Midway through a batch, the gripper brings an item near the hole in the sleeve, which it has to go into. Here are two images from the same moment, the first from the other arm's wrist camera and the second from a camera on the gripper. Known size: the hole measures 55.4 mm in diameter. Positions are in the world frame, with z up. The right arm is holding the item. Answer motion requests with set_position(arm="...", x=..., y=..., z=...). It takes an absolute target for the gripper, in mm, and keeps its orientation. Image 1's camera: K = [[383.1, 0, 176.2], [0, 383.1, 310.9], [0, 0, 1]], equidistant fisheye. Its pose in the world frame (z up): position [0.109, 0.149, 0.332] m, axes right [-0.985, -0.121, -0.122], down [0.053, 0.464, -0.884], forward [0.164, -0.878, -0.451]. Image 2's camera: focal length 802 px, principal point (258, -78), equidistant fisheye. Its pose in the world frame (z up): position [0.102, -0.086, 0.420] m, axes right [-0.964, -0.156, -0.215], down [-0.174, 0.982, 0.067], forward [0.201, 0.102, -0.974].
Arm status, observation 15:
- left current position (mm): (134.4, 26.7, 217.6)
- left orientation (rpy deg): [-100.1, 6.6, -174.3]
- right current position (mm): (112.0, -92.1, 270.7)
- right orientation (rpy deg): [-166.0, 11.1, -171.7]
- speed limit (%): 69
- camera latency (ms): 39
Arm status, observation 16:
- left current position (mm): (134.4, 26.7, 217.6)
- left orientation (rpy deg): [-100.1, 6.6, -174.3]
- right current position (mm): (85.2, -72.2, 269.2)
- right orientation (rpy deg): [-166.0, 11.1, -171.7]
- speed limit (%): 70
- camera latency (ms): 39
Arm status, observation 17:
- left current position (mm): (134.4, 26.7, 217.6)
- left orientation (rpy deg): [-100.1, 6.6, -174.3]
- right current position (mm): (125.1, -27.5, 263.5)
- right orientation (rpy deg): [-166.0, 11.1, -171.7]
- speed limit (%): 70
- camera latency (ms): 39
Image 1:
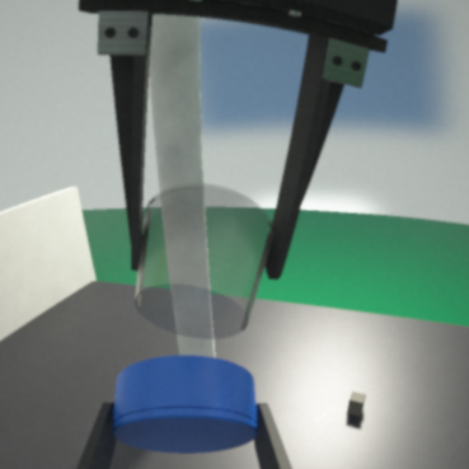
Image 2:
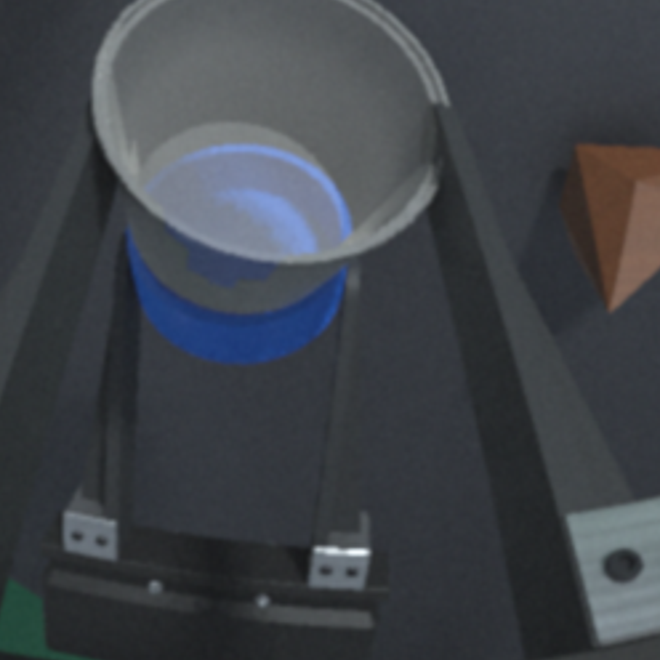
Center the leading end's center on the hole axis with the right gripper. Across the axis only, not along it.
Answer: set_position(arm="right", x=129.5, y=-34.1, z=251.3)

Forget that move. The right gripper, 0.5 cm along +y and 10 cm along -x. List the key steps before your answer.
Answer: Now at (125.1, -27.5, 263.5)
Move by (-100.0, 5.0, 0.0)
x: 125.1 - 100.0 = 25.1
y: -27.5 + 5.0 = -22.5
z: 263.5 + 0.0 = 263.5
=> set_position(arm="right", x=25.1, y=-22.5, z=263.5)

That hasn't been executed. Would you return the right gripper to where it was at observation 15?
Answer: set_position(arm="right", x=112.0, y=-92.1, z=270.7)

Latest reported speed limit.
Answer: 70%
